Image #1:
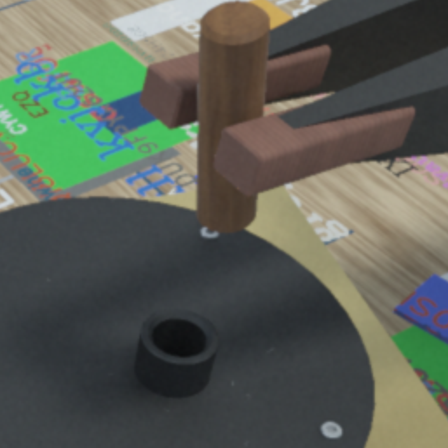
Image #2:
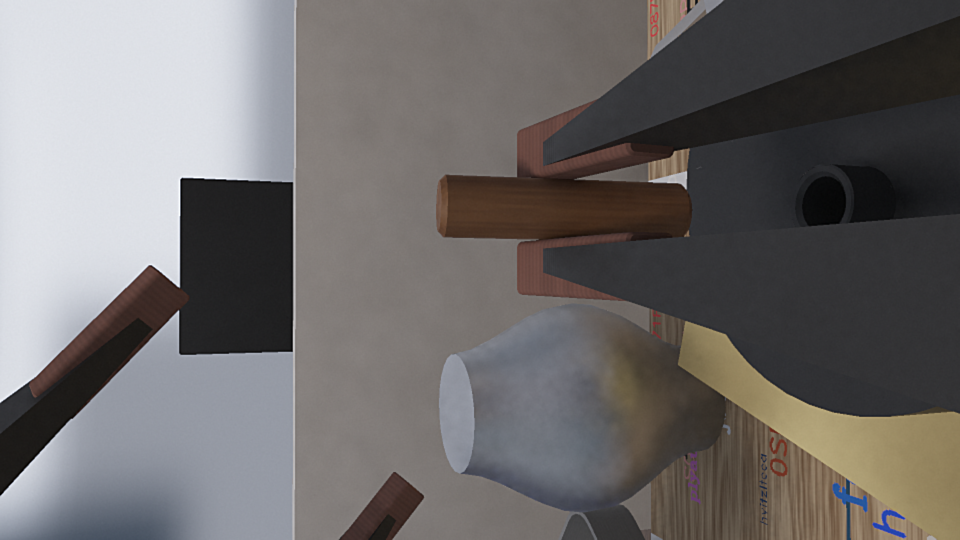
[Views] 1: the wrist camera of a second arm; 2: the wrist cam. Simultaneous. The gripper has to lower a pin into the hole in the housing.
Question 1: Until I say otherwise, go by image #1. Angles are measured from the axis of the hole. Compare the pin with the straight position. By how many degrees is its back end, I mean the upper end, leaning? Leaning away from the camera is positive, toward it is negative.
-7°

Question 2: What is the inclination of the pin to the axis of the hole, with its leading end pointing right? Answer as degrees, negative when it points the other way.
8

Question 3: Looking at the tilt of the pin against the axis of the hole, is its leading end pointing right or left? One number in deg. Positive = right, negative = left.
8

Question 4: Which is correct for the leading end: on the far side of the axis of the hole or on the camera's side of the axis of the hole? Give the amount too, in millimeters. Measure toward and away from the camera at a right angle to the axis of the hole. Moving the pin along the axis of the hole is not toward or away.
1 mm to the camera's side

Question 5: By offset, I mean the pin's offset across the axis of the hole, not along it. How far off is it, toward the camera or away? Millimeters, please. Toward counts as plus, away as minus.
+1 mm
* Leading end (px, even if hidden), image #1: (226, 215)
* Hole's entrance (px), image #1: (180, 334)
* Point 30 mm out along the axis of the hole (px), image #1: (203, 232)
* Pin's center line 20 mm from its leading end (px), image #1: (229, 140)
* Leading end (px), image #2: (681, 213)
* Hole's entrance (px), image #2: (819, 204)
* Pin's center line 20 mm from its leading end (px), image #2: (582, 210)
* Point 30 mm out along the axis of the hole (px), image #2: (702, 198)
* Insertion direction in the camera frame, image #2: [0.94, 0.00, 0.33]
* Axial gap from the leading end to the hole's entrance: 36 mm
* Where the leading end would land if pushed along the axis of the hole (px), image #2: (826, 218)
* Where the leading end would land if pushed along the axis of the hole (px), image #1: (195, 340)

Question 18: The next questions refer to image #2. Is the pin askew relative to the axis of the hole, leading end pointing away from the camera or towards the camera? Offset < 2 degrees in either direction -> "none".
Towards

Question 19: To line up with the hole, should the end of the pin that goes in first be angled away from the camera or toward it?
away
